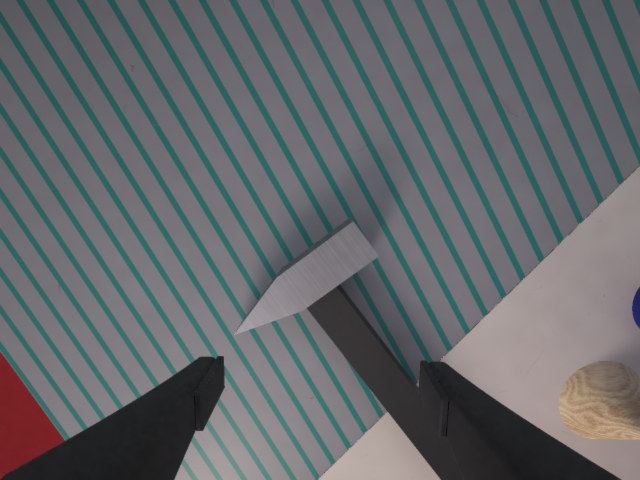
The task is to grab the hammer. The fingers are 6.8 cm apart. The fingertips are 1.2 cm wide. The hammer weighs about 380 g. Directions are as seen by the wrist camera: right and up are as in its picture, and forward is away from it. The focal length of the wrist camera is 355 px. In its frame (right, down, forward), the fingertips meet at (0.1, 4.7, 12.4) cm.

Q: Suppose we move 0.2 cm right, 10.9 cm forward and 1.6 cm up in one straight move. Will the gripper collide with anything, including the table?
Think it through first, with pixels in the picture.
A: Path of the gripper's tip: (321, 373) to (323, 286)
Height above the table: 10.3 cm to -0.7 cm
After 8.0 cm, a finger hits the hammer at (260, 299).
Answer: Yes

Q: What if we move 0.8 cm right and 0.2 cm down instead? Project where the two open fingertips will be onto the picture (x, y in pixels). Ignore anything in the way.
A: (247, 378) and (442, 383)

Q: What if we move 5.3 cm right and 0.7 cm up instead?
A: (376, 351) and (572, 355)

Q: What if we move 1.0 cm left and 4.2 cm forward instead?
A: (227, 338) and (372, 341)

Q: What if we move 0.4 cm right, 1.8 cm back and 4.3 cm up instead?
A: (220, 251) and (447, 255)

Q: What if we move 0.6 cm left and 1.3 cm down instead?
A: (208, 409) and (402, 413)
